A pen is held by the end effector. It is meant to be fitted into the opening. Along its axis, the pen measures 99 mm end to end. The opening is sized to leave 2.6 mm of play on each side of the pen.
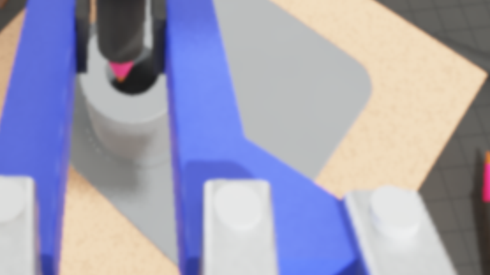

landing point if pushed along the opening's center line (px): (130, 136)
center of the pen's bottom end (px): (120, 78)

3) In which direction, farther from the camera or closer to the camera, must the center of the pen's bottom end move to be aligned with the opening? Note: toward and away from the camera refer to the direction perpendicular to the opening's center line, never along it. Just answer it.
farther

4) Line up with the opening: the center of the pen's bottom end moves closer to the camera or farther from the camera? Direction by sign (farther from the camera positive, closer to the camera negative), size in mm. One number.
17
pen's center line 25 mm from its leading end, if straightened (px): (111, 27)

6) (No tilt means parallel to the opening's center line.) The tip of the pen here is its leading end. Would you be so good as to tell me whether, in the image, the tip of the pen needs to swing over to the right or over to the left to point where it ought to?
It needs to swing 4° over to the right.

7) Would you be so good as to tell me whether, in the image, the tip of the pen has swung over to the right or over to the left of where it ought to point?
It has swung 4° over to the left.

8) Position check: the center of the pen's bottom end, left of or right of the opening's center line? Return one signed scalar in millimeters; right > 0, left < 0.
-3

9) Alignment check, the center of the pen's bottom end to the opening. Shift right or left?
right

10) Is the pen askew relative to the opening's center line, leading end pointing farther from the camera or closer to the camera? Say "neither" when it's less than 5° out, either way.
neither
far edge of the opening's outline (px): (128, 42)
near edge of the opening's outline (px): (136, 94)
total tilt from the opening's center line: 5°
